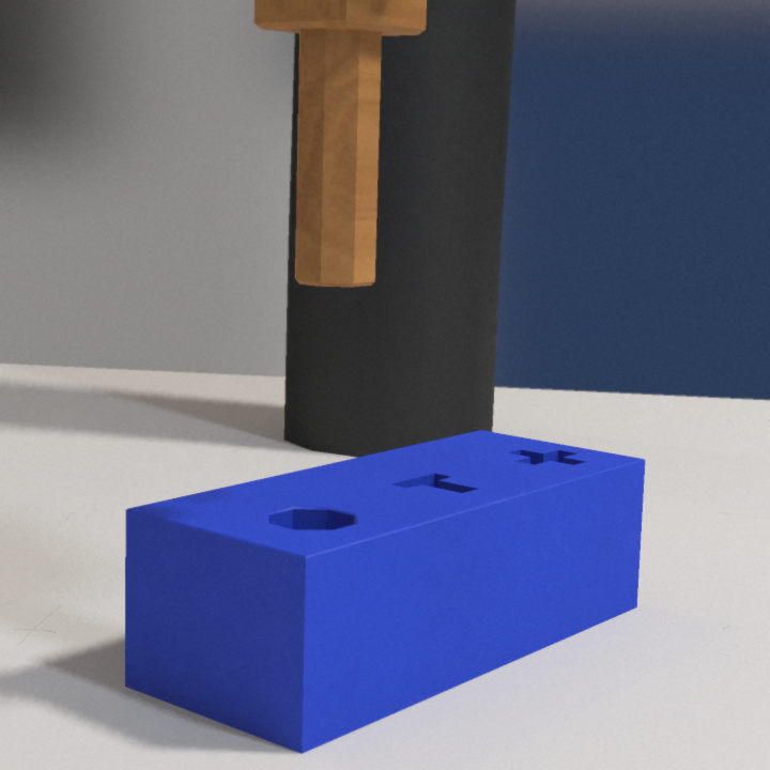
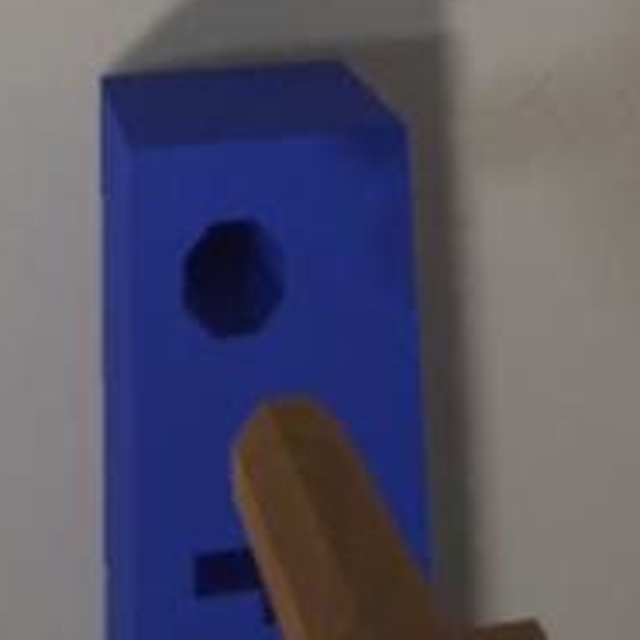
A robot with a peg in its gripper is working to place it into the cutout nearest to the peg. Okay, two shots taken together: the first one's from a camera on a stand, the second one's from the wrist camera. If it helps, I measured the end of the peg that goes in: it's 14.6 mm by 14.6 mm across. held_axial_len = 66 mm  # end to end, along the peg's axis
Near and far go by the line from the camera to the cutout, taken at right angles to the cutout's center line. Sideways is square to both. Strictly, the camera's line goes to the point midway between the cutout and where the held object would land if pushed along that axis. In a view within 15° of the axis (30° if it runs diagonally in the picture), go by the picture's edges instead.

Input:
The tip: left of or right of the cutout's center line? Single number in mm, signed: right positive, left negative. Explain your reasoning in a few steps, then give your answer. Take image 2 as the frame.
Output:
Tip at [287, 457], cutout at [235, 278]
Gap along the axis ≈ 45.9 mm
Pushed straight in, it lands at [209, 282]
Its miss has a component of 25.2 px left
Scale that way ≈ 6.41 px/mm
Offset = 25.2 / 6.41 = 3.9 mm
Answer: -3.9
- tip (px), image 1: [334, 283]
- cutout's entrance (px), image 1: [312, 518]
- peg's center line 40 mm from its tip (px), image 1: [339, 64]
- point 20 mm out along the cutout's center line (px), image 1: [314, 416]
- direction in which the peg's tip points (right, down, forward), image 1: [-0.03, 0.99, 0.16]
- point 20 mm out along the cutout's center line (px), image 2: [267, 343]
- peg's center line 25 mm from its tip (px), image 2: [351, 601]
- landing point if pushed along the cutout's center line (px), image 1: [329, 522]
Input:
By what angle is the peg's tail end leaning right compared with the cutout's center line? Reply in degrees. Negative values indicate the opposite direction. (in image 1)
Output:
0
